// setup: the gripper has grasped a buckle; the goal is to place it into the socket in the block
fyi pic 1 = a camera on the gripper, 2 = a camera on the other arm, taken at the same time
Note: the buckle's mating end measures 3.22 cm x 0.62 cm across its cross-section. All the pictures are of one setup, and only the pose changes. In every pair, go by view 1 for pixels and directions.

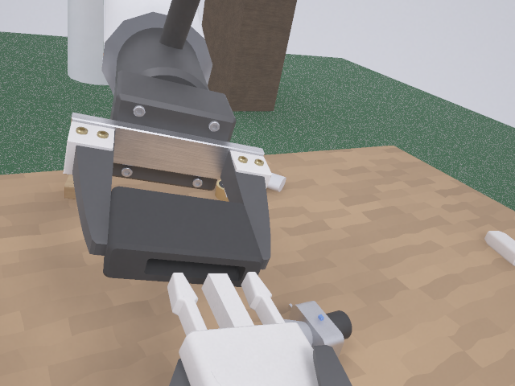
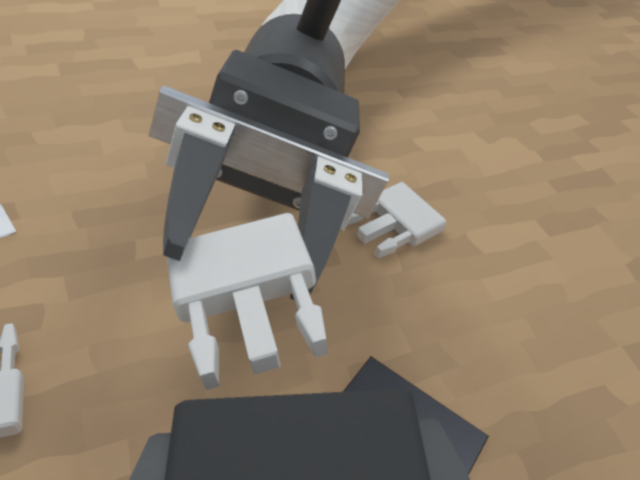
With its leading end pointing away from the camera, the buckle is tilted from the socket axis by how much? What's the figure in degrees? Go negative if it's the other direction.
-5

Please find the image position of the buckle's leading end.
[213, 279]

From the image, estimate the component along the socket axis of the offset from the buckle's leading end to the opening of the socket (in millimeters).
8.8 mm

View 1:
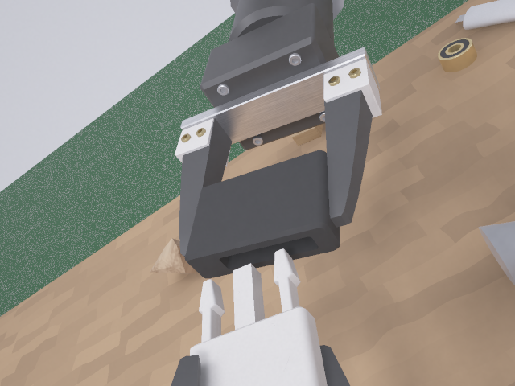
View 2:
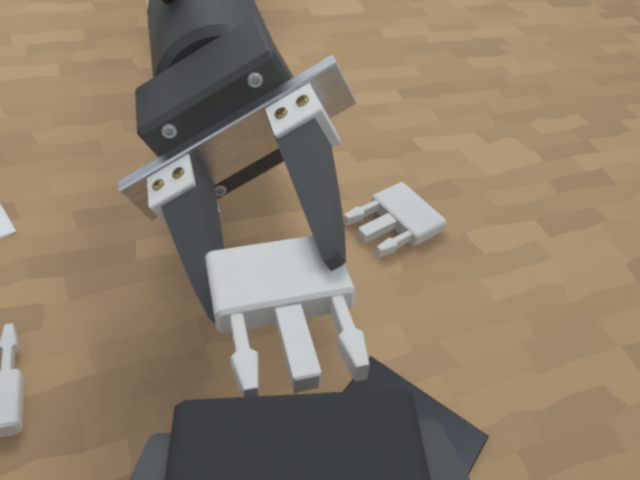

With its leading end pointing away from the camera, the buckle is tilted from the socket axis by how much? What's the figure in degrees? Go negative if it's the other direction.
6

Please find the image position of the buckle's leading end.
[246, 271]

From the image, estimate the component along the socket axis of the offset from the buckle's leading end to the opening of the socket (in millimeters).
5.6 mm

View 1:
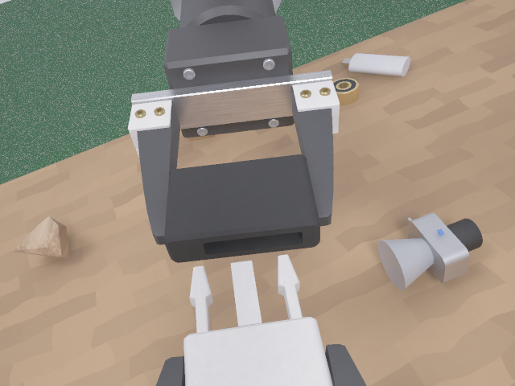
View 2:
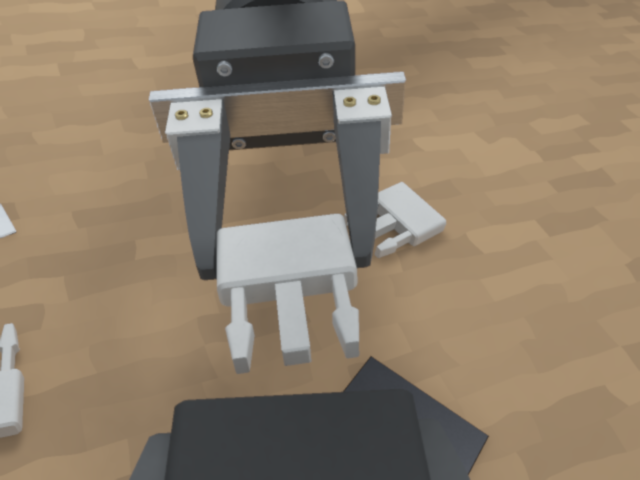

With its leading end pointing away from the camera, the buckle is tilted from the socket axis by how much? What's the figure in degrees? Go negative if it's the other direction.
0

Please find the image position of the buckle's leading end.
[241, 266]

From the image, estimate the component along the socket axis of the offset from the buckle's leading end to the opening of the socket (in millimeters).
10.9 mm
